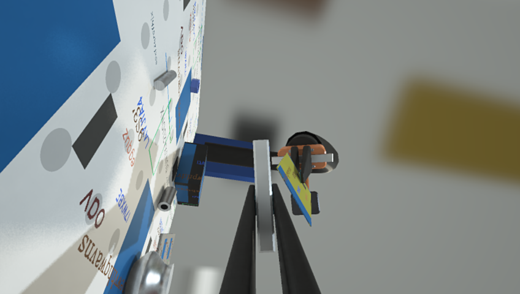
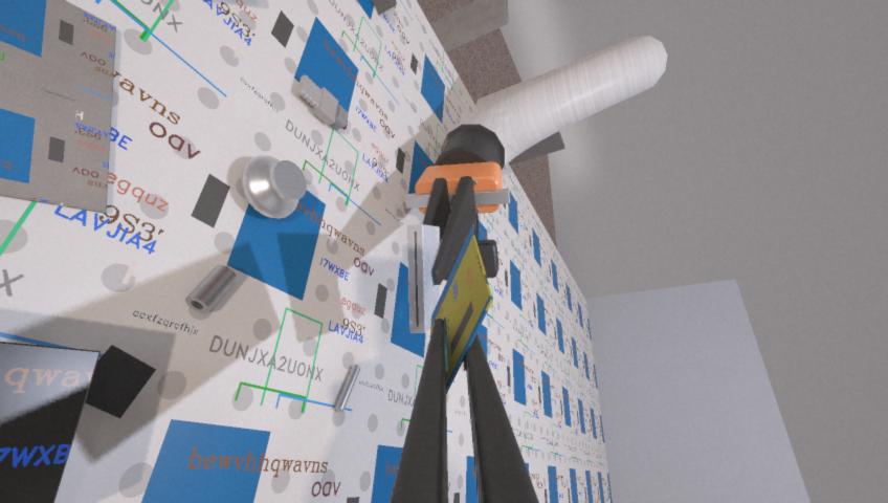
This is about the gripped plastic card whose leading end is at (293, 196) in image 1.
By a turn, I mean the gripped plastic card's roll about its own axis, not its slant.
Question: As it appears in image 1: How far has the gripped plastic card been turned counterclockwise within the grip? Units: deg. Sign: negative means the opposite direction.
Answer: 26
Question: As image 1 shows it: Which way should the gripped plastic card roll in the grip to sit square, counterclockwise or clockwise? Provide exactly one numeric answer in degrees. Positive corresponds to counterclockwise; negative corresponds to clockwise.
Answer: -26
